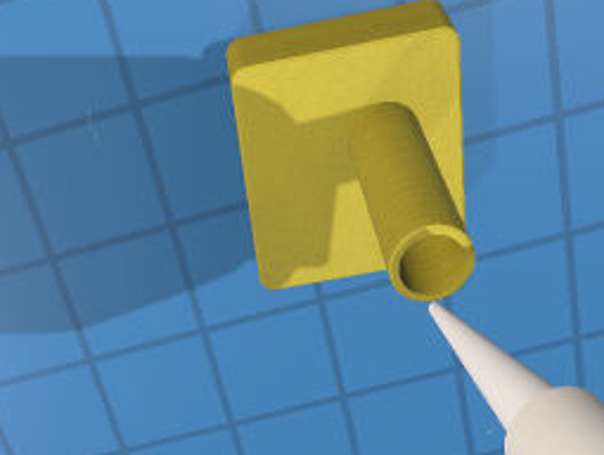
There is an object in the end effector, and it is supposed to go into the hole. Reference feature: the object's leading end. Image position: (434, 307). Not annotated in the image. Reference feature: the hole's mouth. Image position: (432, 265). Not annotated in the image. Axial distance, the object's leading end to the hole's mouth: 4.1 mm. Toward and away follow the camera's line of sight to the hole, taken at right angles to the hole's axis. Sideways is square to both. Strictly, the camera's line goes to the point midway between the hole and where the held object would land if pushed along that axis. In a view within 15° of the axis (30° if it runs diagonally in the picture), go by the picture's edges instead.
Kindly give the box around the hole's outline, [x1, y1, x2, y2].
[398, 234, 466, 295]

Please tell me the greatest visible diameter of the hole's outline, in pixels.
70

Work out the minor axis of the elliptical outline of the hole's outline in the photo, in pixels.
57

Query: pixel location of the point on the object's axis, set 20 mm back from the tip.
(483, 359)

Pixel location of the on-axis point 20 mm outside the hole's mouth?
(459, 335)

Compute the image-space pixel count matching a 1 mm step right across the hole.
7.0

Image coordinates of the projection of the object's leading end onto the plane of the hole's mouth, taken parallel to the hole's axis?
(429, 293)

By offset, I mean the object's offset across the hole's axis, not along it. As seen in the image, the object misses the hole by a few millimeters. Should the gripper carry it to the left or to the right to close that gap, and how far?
To the right, 2 mm

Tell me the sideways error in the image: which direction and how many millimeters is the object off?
Left, 2 mm

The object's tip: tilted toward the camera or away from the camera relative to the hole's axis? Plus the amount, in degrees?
5 degrees away

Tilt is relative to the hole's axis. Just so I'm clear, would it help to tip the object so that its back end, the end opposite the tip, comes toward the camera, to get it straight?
No

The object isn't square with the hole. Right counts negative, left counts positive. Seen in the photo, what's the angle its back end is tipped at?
-11°

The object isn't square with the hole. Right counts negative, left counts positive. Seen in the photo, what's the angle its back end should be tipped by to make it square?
11°

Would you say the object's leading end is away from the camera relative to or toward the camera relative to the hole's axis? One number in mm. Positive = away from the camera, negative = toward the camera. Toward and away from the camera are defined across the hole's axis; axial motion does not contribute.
4

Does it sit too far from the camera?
Yes.
